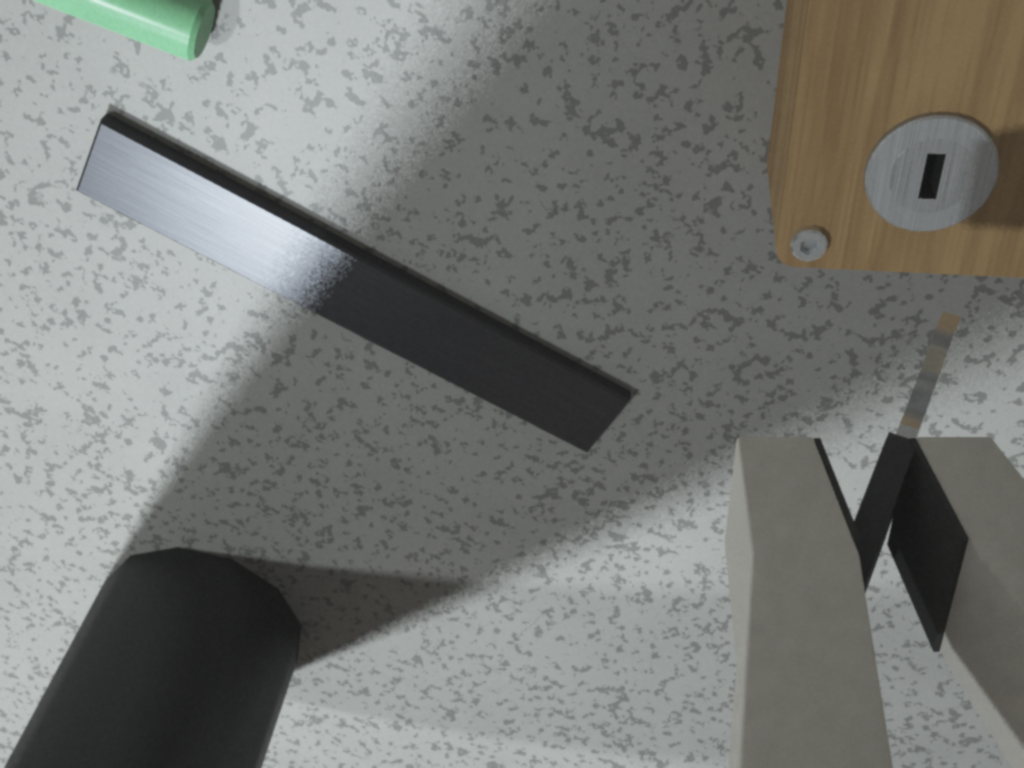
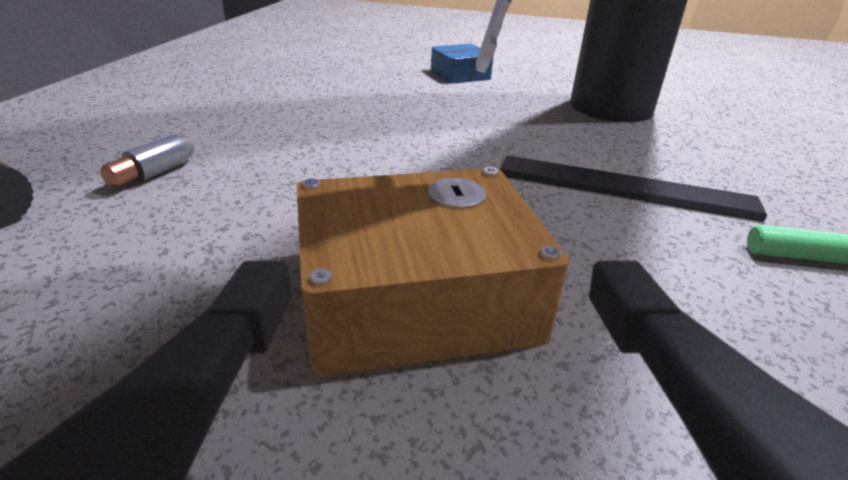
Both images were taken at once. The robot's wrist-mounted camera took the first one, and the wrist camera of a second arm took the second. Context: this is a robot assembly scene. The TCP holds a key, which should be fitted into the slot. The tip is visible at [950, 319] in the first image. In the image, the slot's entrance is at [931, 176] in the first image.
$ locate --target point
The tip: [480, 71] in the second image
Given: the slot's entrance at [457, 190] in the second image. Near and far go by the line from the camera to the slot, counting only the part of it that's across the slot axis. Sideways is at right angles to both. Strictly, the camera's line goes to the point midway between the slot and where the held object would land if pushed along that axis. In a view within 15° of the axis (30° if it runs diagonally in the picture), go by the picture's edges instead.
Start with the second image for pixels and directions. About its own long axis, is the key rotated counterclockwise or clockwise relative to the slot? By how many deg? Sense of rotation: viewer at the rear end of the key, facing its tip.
1° clockwise

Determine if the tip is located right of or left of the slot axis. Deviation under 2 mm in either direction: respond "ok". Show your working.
Tip at [480, 71], slot at [457, 190]
Gap along the axis ≈ 44.1 mm
Pushed straight in, it lands at [468, 190]
Its miss has a component of 11.1 px right
Scale that way ≈ 2.68 px/mm
Offset = 11.1 / 2.68 = 4.1 mm
Final answer: right

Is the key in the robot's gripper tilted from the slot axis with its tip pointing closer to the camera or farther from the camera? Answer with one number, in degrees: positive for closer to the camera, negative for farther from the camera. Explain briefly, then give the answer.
If it were straight, the key would be seen about 75° from end-on
It's seen about 97° from end-on
Its rear end leans 97 - 75 = 22° farther from the camera, so its tip points closer to the camera
Final answer: +22

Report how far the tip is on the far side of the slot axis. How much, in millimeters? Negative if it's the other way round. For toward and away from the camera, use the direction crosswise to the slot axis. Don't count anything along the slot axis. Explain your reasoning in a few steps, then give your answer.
The second image: tip at [480, 71], slot at [457, 190]
The first image: tip at [950, 319], slot at [931, 176]
Let g be the gap along the axis, d the offset away from the second image's camera, and s the offset to the right in the second image
s ≈ 4.1 mm
In the second image it looks 39.5 mm out along the axis: 0.88 g + 0.47 d - 0.01 s = 39.5
In the first image it looks -3.9 mm across the axis (right is positive): -0.72 d - 0.7 s = -3.9
Solving: g = 44.2 mm, d = 1.4 mm
Final answer: +1.4
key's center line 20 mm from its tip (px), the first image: [909, 427]
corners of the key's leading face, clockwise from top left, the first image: [943, 311], [961, 316], [957, 327], [939, 322]
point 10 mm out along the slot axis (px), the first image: [941, 204]
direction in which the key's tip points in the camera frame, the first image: [0.45, -0.74, 0.50]
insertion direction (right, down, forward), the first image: [0.12, -0.60, 0.79]
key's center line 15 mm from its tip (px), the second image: [496, 24]
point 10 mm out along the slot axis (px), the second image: [459, 166]
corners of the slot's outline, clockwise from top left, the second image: [450, 185], [457, 185], [464, 195], [456, 196]
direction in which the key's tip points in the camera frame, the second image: [-0.32, 0.93, 0.20]
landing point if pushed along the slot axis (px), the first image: [905, 175]
